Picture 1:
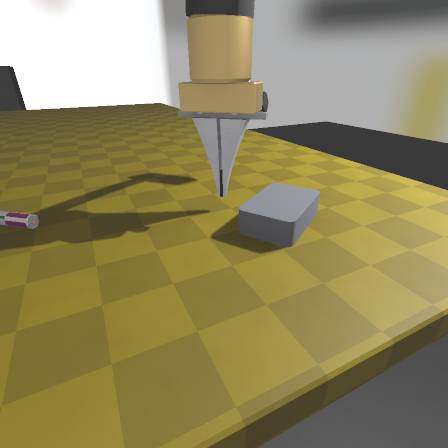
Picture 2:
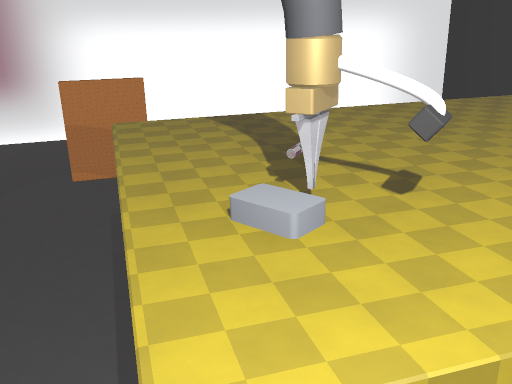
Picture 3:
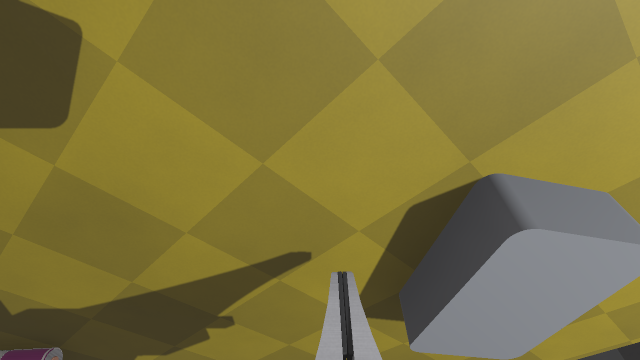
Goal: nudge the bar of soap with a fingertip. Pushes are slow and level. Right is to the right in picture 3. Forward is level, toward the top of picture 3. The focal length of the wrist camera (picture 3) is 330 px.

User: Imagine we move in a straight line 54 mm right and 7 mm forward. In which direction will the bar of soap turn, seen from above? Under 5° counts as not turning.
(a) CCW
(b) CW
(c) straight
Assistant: b

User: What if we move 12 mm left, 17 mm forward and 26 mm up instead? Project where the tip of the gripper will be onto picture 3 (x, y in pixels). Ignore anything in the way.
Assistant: [308, 320]

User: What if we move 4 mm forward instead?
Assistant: [342, 269]

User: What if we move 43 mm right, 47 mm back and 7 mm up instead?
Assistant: [433, 347]
